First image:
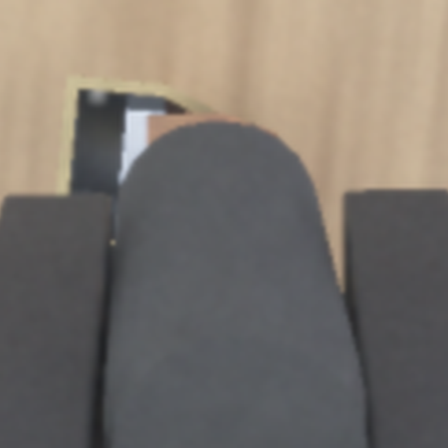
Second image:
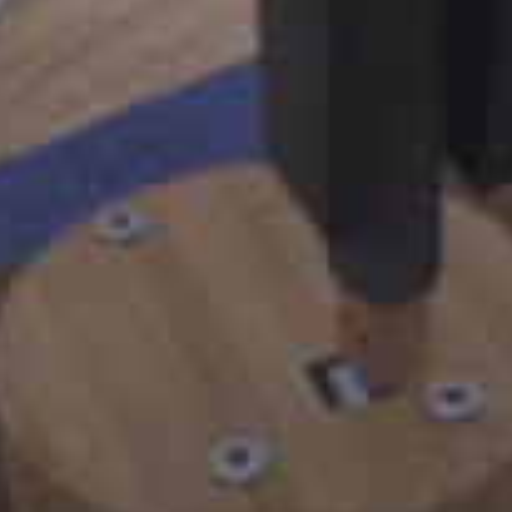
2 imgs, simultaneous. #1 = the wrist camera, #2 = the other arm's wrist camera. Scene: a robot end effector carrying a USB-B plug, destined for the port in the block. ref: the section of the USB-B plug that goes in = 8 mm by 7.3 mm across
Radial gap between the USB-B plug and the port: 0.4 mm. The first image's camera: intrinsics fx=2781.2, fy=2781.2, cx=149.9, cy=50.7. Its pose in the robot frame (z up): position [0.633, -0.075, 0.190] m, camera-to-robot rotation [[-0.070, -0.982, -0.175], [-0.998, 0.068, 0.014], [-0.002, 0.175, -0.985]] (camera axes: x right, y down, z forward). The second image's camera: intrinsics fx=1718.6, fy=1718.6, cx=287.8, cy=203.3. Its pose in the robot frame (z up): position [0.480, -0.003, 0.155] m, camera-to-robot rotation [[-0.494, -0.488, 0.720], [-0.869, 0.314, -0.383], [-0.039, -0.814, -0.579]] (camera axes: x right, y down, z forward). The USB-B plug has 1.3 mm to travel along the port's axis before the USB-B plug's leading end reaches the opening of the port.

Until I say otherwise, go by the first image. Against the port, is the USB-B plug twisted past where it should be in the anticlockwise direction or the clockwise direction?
anticlockwise
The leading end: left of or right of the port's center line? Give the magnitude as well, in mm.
4 mm right
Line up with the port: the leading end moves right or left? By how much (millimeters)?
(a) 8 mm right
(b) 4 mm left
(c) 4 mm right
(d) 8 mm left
b
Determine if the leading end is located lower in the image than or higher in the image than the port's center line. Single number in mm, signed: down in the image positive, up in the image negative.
0
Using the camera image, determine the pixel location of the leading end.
(212, 181)
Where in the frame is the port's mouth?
(140, 169)
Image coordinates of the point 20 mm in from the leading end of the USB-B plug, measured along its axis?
(220, 271)
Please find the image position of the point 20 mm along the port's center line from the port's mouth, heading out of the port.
(138, 256)
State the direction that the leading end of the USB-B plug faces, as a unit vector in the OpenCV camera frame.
[0.00, -0.18, 0.98]
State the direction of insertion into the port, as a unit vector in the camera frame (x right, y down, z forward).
[0.00, -0.18, 0.98]
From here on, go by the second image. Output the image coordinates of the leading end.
(385, 360)
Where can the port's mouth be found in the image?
(349, 379)
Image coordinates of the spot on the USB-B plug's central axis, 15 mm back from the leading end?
(384, 246)
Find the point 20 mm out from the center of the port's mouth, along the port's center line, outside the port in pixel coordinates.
(345, 226)
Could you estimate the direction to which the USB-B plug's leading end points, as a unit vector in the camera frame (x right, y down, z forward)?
[0.04, 0.81, 0.58]
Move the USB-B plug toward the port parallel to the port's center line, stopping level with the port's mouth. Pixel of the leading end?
(385, 369)
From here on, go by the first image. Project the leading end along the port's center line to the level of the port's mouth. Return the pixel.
(212, 176)
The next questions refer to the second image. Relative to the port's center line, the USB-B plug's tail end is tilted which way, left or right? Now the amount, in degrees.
0.0 degrees
